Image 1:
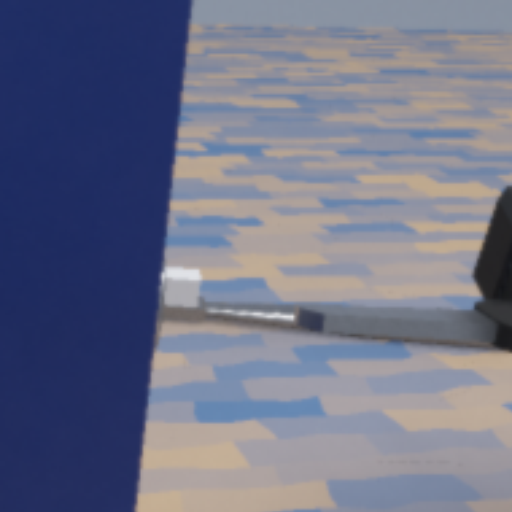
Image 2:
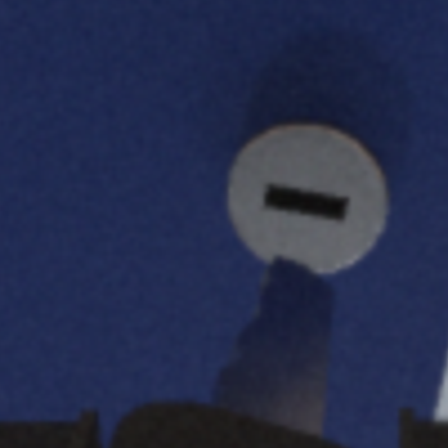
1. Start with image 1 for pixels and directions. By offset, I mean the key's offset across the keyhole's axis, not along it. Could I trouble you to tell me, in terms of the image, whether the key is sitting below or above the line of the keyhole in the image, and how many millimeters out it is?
Below, 2.0 mm
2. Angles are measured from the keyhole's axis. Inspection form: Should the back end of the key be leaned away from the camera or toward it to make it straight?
The back end should be leaned 2° away from the camera.
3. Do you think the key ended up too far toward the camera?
No
